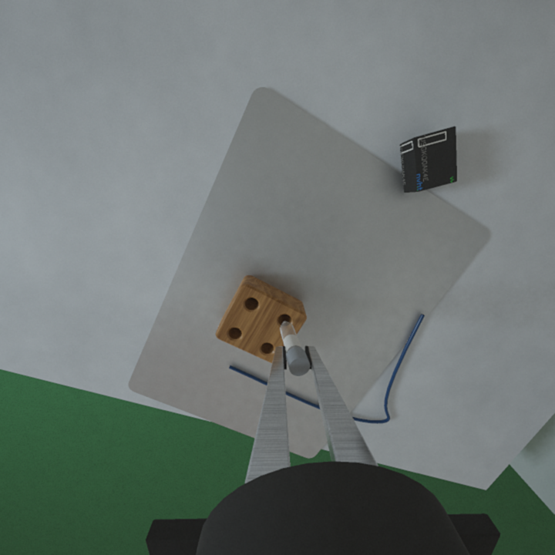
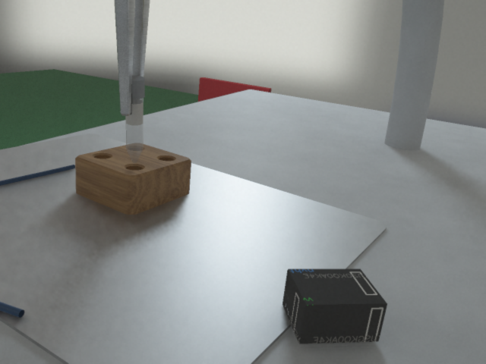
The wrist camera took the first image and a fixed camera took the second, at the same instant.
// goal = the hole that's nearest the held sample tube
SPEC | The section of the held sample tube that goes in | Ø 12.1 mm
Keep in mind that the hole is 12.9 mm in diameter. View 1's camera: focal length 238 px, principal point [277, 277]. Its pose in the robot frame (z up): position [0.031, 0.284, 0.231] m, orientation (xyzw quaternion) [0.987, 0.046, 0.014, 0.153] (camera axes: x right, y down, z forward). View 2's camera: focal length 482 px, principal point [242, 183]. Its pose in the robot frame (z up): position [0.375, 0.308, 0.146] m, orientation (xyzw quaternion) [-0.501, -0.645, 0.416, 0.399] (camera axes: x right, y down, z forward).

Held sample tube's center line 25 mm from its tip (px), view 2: [134, 130]
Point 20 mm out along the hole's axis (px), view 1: [285, 331]
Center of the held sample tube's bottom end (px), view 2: [134, 162]
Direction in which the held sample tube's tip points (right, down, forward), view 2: [-0.09, 0.89, 0.44]
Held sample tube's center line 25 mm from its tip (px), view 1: [289, 336]
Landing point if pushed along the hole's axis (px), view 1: [284, 320]
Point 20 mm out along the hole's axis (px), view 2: [135, 140]
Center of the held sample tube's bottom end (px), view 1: [284, 322]

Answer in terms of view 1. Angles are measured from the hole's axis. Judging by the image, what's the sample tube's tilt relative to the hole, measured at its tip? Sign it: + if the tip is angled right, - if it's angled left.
-7°

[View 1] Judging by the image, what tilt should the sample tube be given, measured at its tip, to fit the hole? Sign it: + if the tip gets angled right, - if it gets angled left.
7°
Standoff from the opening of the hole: 3 mm
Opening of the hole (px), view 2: [134, 166]
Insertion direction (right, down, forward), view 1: [-0.01, -0.30, 0.95]
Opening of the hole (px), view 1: [284, 320]
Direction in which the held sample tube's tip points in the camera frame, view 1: [-0.13, -0.30, 0.95]
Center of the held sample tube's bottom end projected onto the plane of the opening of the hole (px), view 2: [134, 166]
